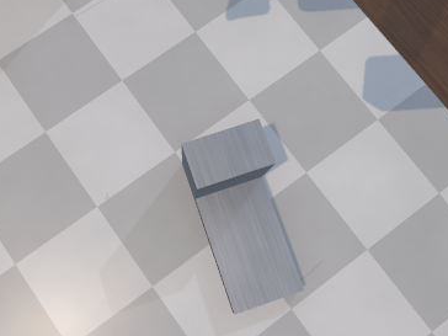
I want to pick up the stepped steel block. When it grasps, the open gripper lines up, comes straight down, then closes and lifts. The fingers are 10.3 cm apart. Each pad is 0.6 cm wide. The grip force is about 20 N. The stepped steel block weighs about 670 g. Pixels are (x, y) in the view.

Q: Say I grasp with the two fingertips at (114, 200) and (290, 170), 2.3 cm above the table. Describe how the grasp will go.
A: It's held firmly, and lifts cleanly.
